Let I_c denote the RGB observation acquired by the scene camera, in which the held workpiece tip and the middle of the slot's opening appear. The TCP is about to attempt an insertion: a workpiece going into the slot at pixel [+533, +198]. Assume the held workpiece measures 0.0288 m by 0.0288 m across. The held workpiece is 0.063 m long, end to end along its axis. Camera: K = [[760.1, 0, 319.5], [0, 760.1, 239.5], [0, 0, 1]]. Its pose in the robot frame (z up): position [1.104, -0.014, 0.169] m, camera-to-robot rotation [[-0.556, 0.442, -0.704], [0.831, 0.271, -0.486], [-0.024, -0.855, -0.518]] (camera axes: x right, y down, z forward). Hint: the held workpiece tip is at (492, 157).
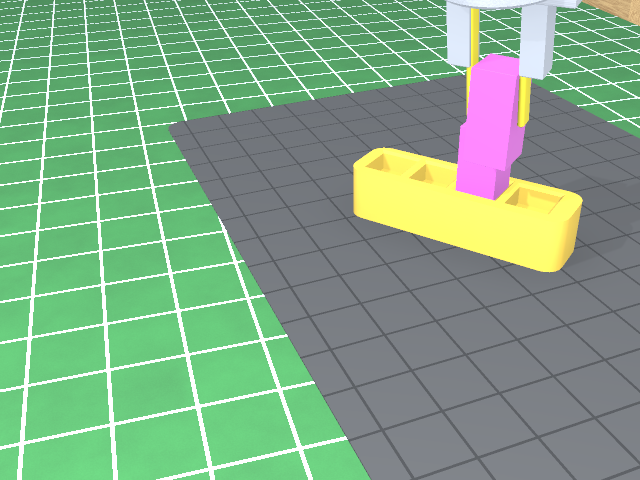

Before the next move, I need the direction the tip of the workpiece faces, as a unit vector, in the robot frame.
[-0.03, -0.02, -1.00]

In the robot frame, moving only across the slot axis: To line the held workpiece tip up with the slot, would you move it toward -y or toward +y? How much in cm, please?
2.14 cm +y

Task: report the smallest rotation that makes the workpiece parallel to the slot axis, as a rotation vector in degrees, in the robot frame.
[1, -2, 0]

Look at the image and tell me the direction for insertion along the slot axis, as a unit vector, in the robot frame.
[0.00, 0.00, -1.00]

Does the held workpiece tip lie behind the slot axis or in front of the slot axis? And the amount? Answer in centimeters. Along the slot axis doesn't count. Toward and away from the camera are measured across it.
2.13 cm in front

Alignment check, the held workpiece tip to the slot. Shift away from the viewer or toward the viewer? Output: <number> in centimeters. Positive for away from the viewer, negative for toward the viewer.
2.13

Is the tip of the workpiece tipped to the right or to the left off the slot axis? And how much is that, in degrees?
0.7° left

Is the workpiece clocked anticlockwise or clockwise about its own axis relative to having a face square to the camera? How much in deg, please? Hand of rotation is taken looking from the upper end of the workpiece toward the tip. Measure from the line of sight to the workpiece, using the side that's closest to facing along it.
20.1° clockwise
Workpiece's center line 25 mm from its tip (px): (496, 122)
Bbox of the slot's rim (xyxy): [503, 184, 561, 212]
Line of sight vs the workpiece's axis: 63.4°
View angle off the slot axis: 62.7°
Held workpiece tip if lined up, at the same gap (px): (539, 148)
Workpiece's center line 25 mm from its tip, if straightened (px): (496, 121)
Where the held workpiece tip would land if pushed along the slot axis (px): (487, 207)
